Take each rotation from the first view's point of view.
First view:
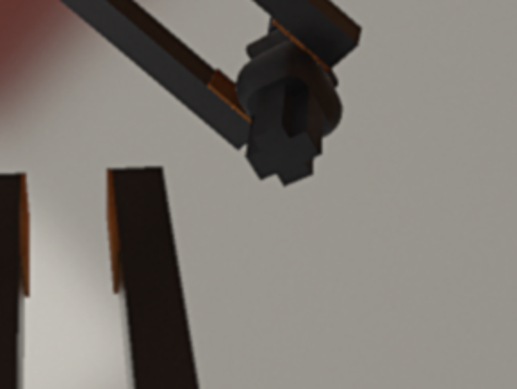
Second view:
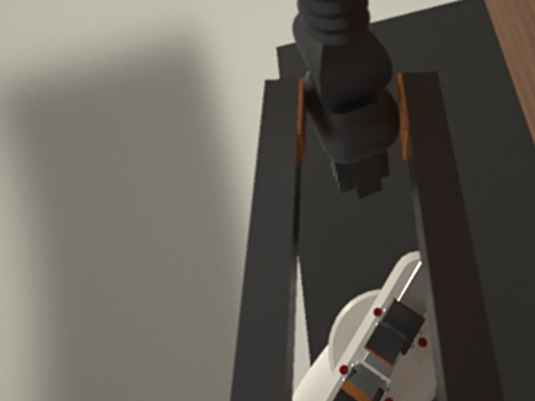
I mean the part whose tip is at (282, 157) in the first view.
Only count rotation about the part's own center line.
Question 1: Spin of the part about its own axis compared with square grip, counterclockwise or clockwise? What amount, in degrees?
19 degrees clockwise
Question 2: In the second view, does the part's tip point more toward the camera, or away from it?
away
